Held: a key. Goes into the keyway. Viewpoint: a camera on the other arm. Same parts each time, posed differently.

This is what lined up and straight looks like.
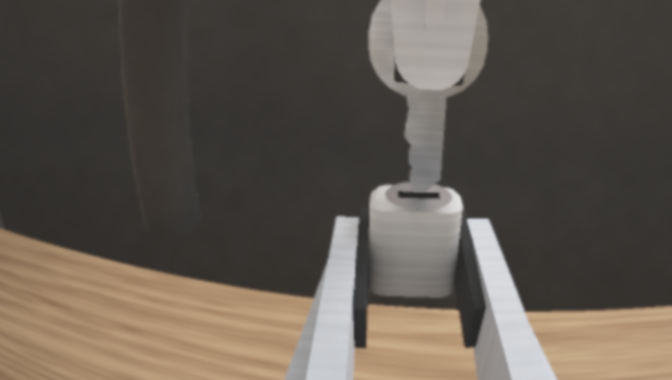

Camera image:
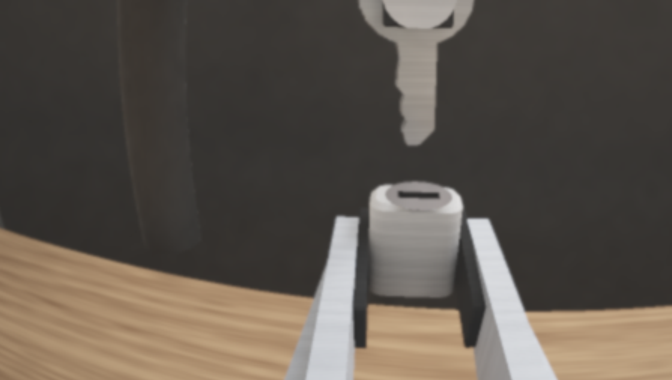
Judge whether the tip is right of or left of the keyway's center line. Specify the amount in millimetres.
2.0 mm left
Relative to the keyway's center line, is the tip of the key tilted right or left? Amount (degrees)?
2° right
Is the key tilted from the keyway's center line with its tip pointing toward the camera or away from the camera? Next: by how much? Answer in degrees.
3° toward
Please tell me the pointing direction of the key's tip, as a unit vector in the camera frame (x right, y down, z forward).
[-0.02, 0.98, 0.18]

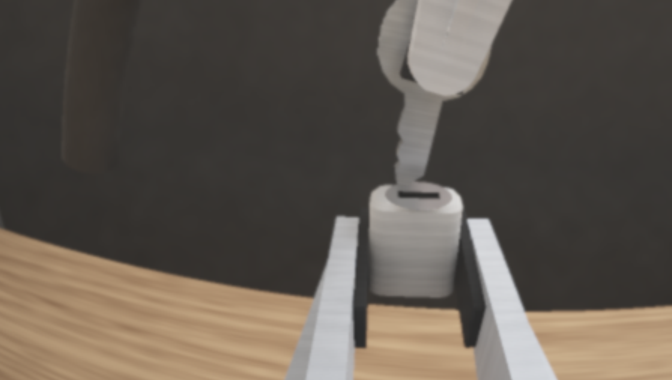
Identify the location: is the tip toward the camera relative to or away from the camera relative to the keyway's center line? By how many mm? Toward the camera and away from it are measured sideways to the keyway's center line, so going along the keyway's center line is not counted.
5.9 mm away
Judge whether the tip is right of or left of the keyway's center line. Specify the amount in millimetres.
3.8 mm left
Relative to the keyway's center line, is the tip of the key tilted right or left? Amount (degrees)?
10° left
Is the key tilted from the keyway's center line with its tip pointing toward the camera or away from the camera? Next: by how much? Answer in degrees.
1° away
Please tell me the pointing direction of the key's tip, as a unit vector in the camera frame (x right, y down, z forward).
[-0.21, 0.94, 0.26]

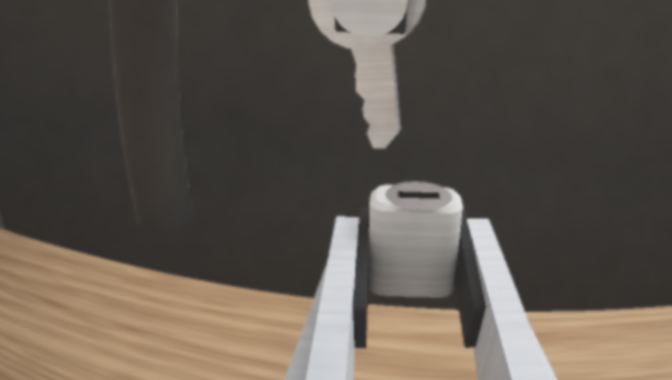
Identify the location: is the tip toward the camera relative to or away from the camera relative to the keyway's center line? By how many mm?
0.1 mm away
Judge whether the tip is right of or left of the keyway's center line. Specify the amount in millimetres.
8.2 mm left
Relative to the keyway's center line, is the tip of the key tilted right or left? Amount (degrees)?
7° right
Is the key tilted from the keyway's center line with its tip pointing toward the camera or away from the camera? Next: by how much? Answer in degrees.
1° toward
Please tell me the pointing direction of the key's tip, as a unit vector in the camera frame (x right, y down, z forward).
[0.08, 0.97, 0.22]

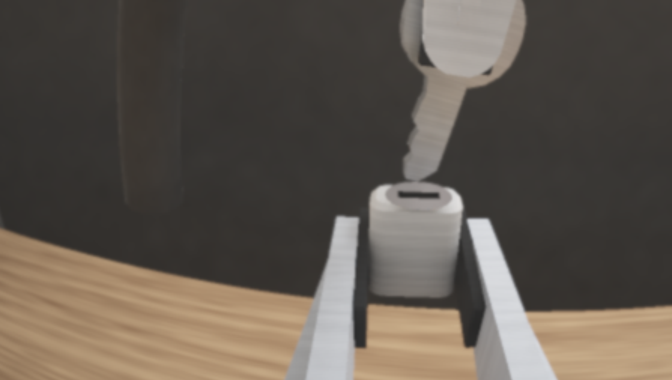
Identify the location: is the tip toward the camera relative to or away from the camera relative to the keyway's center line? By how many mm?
4.7 mm toward
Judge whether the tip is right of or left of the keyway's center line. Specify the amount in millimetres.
1.8 mm left
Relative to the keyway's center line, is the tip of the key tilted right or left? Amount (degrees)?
15° left
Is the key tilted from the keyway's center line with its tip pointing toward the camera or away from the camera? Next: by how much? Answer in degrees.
1° toward
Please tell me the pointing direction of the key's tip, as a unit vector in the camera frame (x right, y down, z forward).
[-0.31, 0.93, 0.22]

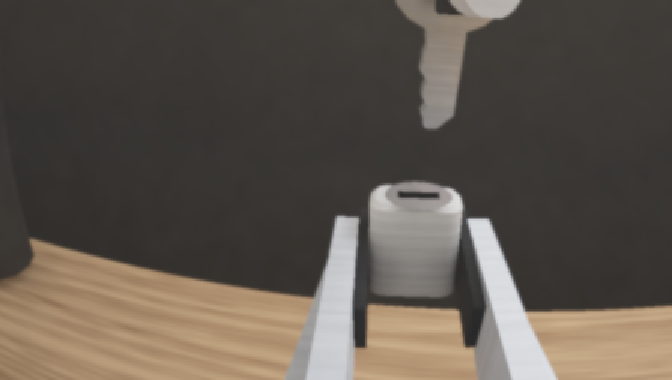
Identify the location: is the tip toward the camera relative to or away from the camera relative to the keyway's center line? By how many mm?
0.8 mm away
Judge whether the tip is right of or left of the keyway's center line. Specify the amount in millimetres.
1.3 mm right
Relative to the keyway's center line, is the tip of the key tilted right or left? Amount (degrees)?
4° left
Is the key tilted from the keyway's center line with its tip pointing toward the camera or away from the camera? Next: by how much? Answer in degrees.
8° away
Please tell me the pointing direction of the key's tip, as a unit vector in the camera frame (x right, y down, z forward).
[-0.11, 0.92, 0.38]

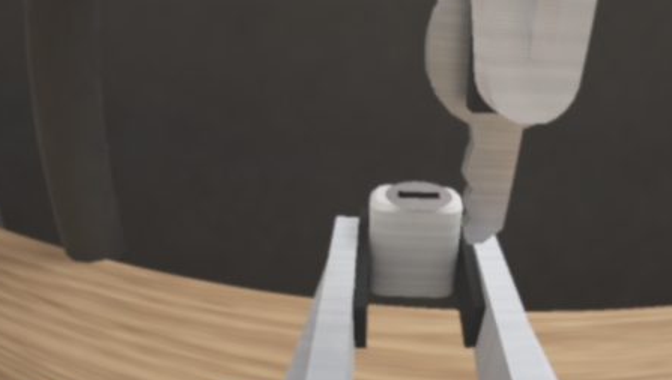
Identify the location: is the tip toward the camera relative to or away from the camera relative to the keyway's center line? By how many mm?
22.5 mm toward
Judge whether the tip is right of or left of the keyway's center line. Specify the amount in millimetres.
10.5 mm right
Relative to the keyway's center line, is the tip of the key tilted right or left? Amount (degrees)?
3° left
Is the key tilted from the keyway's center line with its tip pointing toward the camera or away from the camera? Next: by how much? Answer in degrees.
2° away
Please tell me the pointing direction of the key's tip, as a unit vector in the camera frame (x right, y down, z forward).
[-0.10, 0.95, 0.28]

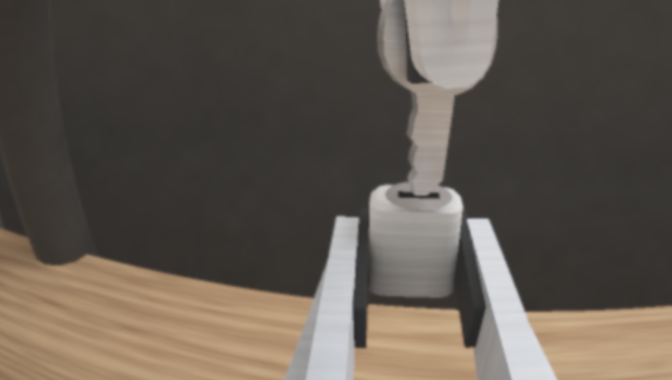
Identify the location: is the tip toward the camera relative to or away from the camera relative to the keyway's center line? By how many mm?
4.9 mm toward
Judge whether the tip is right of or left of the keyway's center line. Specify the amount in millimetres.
0.1 mm left
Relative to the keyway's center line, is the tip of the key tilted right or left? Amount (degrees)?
4° left
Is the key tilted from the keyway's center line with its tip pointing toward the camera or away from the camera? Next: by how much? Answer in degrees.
3° toward
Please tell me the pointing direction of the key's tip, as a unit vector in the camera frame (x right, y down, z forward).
[-0.11, 0.97, 0.19]
